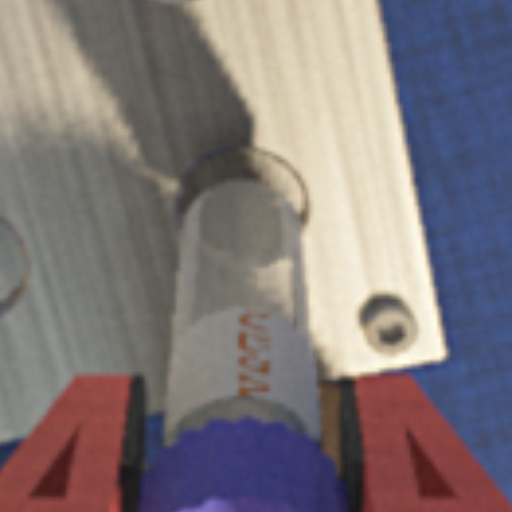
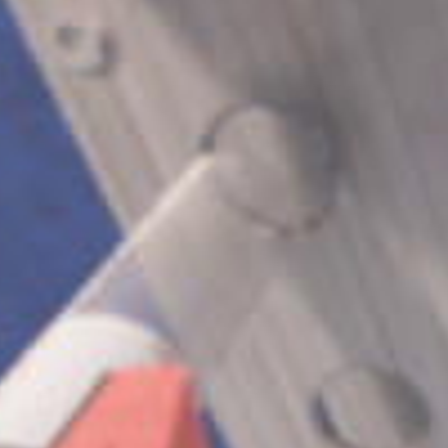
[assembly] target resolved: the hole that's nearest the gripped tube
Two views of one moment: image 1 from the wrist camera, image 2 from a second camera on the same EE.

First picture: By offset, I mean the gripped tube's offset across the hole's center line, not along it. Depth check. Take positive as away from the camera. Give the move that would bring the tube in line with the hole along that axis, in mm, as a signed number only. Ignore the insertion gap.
+0.9

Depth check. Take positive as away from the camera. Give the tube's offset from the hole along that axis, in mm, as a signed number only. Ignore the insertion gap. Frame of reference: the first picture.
-0.9

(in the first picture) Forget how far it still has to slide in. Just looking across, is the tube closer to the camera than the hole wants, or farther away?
closer

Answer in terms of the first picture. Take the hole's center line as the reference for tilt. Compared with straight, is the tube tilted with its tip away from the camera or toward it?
It's tilted with its tip away from the camera.

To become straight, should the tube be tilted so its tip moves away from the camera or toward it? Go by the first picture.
It should be tilted so its tip moves toward the camera.

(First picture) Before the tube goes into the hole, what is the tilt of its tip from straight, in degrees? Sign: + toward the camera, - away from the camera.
-4°
